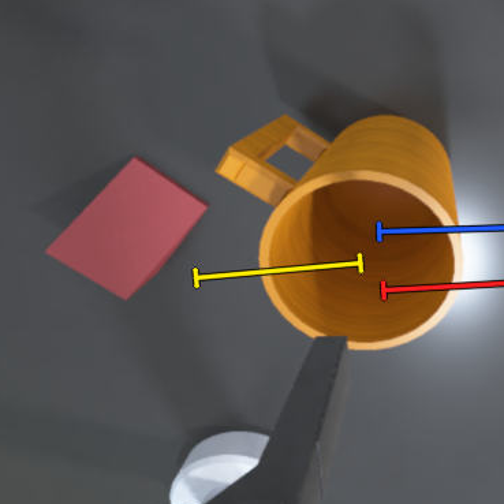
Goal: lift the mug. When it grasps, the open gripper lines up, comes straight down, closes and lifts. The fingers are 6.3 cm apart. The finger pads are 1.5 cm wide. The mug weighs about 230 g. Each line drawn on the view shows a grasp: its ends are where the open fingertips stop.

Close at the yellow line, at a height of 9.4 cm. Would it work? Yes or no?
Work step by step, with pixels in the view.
Open fingertips: [196, 277] and [360, 263]
Way in: clear.
The fingers overlap it by 0.2 cm from their tips.
Width at the pads: 0.4 cm
Once gripped, the pads press on it about 5° from head-on.
Weight: about 230 g
Center of mass: [369, 199], 3.2 cm horizontally from the middle of where it's gripped
The pads can hold that.
Answer: Yes
